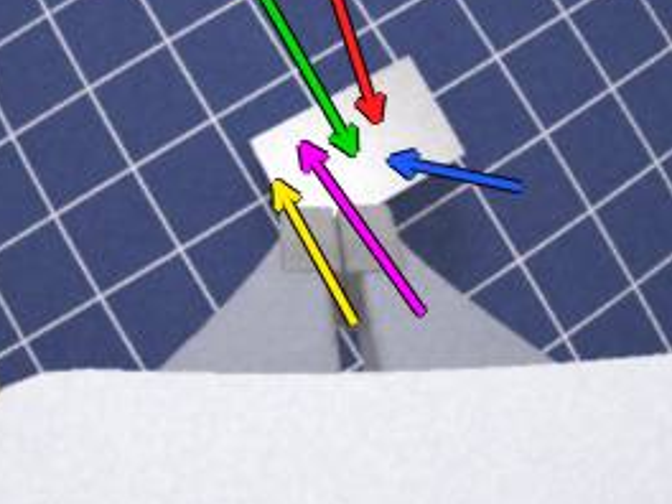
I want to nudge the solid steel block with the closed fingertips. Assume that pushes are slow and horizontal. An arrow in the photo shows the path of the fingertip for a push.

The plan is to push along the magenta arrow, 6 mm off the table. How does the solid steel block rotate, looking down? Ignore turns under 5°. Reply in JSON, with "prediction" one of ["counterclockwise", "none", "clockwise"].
{"prediction": "clockwise"}
